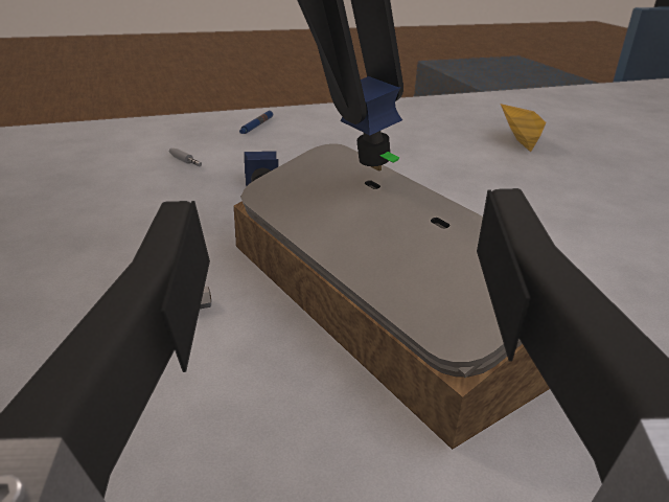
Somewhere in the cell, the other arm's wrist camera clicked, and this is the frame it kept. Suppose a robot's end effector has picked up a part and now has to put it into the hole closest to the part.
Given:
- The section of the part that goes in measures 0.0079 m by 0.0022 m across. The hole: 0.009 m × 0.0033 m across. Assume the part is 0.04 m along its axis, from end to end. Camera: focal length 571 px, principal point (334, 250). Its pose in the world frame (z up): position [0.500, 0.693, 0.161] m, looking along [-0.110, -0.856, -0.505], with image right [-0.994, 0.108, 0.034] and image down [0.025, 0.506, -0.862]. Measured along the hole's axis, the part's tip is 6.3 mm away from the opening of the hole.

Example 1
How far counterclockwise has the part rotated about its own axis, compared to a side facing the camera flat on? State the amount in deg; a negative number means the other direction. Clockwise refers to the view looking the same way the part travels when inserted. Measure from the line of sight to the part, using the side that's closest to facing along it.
36
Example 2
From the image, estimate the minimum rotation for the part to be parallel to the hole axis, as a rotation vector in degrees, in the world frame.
[-2, 5, 0]
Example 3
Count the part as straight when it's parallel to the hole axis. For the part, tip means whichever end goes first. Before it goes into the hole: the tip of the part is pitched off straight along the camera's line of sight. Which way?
Toward the lens
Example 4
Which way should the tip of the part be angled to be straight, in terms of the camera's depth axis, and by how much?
Away from the camera, 2°
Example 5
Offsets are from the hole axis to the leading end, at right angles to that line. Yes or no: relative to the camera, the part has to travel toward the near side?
Yes
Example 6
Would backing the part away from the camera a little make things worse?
Yes
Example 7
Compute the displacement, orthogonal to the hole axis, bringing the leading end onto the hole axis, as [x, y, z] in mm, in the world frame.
[3.3, 4.0, -1.5]
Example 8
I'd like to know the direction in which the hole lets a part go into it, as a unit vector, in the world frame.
[-0.26, -0.14, -0.96]
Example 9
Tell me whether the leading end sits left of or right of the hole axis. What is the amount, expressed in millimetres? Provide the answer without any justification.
right, 3.2 mm
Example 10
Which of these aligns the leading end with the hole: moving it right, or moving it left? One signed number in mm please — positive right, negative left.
-3.2
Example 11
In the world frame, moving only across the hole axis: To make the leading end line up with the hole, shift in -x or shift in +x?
+x
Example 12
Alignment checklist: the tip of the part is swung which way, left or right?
left
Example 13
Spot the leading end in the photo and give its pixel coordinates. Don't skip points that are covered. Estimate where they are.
(375, 168)
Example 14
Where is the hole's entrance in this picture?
(372, 184)
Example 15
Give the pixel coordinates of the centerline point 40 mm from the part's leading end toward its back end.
(368, 89)
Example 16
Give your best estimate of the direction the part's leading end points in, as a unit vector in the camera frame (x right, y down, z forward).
[0.13, 0.79, 0.60]
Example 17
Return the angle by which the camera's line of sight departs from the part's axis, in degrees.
60 degrees
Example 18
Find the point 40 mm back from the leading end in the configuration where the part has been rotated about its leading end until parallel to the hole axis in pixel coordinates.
(361, 92)
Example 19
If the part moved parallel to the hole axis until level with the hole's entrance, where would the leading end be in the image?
(377, 178)
